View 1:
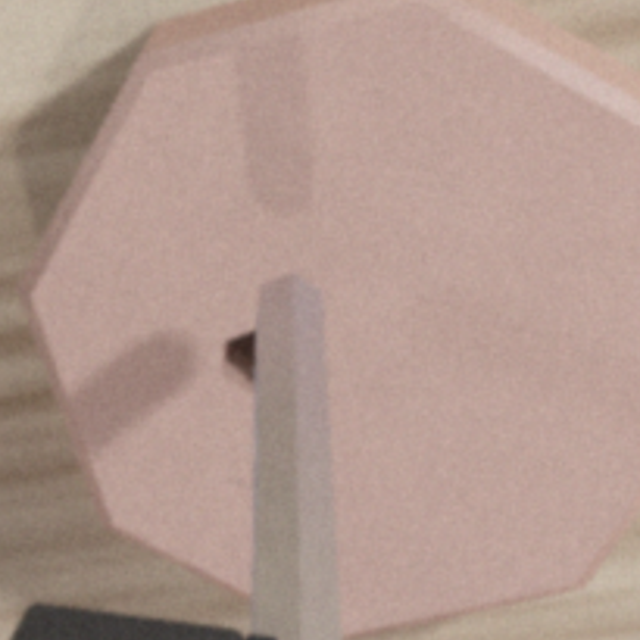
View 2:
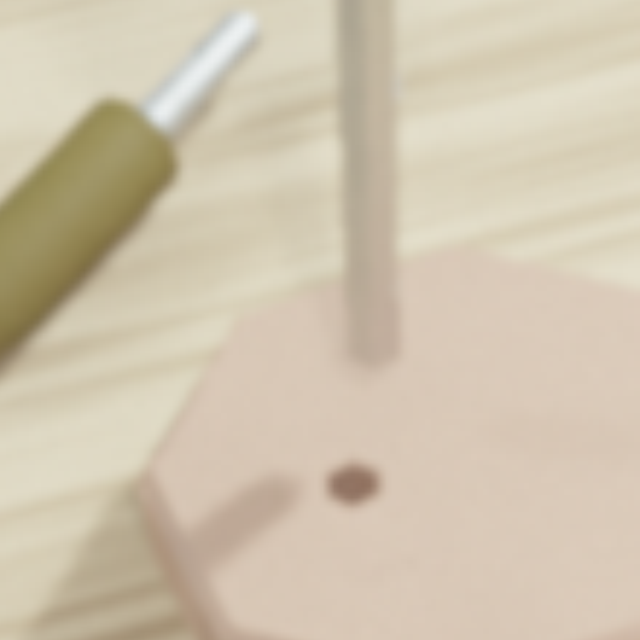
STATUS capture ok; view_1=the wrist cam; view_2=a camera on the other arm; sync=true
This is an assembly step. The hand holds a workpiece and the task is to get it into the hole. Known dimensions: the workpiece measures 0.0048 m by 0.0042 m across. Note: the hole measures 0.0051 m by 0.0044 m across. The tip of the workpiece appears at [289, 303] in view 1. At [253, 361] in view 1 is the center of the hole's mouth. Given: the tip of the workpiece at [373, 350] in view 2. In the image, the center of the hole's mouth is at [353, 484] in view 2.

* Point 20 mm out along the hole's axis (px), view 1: [225, 485]
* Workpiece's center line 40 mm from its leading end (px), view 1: [295, 633]
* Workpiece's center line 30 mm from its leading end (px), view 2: [365, 33]
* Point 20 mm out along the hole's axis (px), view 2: [324, 284]
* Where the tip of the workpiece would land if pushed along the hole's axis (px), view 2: [382, 415]
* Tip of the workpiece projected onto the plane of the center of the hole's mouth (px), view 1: [296, 268]
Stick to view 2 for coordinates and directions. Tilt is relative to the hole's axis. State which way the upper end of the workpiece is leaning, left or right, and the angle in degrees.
Right, 4 degrees
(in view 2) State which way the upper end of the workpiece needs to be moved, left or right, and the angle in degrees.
Left, 4 degrees
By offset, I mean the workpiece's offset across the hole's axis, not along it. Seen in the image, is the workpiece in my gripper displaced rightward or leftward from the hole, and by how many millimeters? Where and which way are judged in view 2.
Rightward, 3.0 mm
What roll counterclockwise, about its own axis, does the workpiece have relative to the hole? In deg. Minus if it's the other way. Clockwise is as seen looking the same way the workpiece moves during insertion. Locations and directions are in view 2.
0
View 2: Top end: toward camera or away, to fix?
away
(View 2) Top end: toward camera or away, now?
toward
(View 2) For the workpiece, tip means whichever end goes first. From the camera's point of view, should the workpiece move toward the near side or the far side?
Toward the near side.
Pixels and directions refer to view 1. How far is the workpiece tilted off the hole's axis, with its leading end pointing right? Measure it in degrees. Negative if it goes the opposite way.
-5
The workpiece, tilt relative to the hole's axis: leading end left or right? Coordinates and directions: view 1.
Left
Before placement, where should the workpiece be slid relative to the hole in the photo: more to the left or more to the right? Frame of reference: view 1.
It should be slid more to the left.
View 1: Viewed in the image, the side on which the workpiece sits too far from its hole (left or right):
Right
